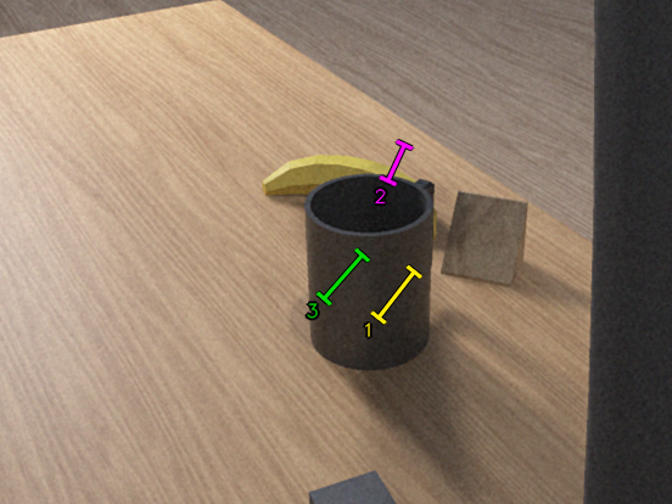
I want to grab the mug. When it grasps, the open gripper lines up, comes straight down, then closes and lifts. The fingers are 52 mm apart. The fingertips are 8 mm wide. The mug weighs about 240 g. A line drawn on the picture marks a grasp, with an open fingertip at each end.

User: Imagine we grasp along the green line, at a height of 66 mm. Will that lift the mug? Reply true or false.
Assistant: true
